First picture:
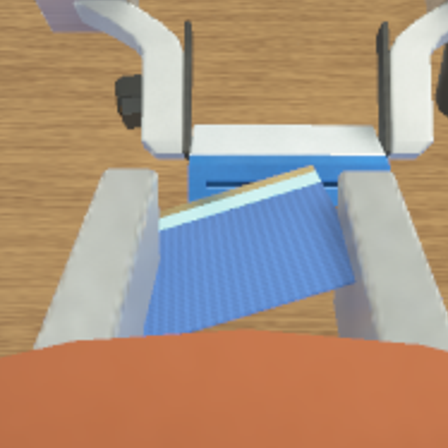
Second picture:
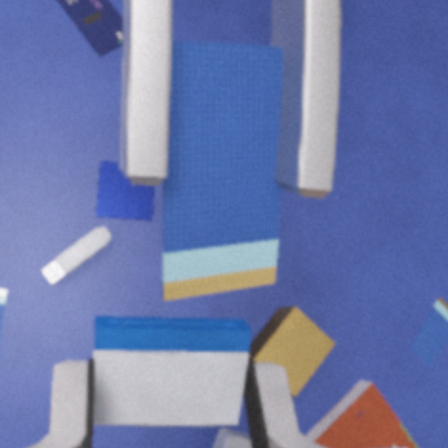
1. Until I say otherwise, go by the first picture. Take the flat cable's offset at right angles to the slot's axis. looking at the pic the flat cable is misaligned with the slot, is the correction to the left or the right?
to the right
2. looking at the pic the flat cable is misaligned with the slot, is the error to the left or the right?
to the left
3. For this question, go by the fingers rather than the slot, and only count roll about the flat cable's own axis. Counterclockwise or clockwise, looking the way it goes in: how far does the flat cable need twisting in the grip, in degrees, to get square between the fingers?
clockwise, 17 degrees
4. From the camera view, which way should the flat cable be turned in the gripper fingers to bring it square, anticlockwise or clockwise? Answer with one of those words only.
clockwise
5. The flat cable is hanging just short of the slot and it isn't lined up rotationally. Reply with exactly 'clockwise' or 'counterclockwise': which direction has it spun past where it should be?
counterclockwise
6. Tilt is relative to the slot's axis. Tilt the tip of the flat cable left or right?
Right
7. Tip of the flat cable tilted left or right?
Left
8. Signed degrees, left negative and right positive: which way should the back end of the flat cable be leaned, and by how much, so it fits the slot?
-4°
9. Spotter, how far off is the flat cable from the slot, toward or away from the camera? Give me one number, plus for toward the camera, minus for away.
+2.6 mm
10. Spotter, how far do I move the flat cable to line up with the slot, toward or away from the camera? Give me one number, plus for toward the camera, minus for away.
-2.6 mm
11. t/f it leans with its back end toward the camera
true
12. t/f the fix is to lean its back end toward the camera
false
